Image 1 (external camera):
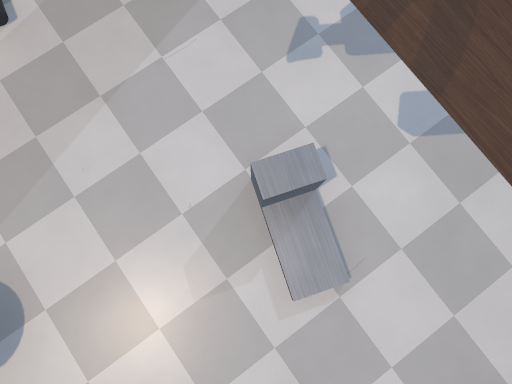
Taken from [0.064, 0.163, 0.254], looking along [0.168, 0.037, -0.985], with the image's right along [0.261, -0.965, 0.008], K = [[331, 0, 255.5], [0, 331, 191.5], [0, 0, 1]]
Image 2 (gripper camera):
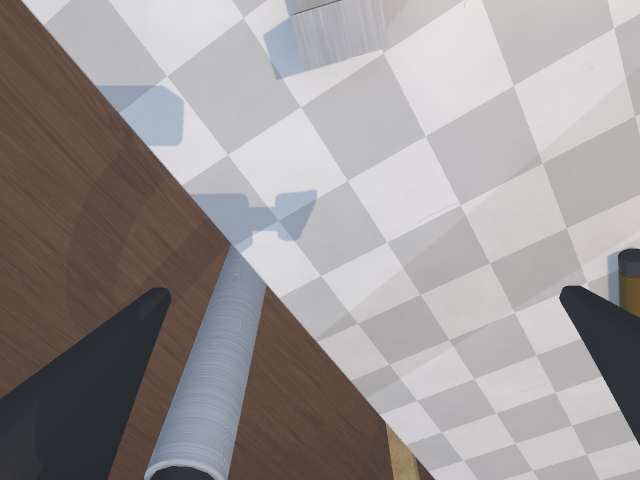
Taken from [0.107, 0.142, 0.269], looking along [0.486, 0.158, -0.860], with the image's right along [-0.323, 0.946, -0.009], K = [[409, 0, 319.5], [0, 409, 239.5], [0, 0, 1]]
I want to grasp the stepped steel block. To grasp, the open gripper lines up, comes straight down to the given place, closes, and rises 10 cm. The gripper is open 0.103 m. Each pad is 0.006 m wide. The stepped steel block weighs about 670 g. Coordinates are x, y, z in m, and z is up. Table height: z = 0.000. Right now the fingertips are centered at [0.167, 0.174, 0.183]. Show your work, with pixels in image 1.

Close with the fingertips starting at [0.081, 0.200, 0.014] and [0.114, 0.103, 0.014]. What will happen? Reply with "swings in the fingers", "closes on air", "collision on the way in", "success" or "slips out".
Open fingertips: [209, 213] and [350, 204]
Their height above the table: 0.014 m
Way in: clear.
The fingers overlap it by 0.034 m from their tips.
They meet a corner or a slope.
That's too steep for friction to hold.
Answer: slips out
